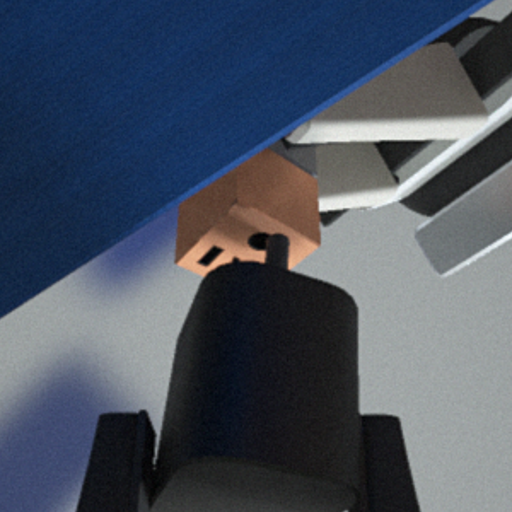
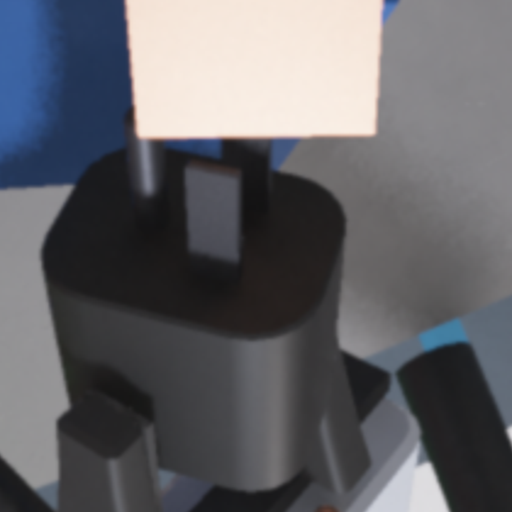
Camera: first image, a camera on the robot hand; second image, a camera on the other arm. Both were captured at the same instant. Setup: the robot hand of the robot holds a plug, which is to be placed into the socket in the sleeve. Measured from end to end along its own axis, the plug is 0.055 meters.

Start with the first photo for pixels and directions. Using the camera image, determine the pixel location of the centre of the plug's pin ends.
(268, 258)
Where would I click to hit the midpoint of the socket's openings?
(246, 255)
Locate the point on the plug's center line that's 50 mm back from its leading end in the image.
(248, 478)
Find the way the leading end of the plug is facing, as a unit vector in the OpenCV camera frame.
[0.07, -0.88, 0.48]
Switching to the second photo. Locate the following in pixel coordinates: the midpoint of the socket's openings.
(255, 79)
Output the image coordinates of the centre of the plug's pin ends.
(188, 122)
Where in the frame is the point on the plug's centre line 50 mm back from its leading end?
(201, 374)
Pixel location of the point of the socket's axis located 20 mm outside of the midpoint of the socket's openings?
(257, 212)
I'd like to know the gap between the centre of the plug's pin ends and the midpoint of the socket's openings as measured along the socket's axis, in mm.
5.9 mm
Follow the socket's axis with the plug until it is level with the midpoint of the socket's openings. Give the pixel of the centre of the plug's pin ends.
(186, 81)
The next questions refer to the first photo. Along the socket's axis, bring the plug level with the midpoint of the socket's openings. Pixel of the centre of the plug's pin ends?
(268, 236)
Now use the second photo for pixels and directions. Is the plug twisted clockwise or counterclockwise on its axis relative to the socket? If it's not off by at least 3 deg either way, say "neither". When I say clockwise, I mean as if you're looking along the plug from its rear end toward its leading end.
counterclockwise
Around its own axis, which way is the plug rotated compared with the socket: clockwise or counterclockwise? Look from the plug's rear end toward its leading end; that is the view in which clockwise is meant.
counterclockwise
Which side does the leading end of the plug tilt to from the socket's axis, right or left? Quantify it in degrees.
right, 1 deg
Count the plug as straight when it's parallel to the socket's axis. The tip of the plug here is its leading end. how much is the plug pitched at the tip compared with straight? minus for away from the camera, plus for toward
+6°
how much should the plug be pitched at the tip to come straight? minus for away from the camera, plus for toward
-6°
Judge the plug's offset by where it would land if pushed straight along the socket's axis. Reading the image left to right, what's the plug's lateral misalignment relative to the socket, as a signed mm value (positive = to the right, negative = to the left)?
-8.0 mm
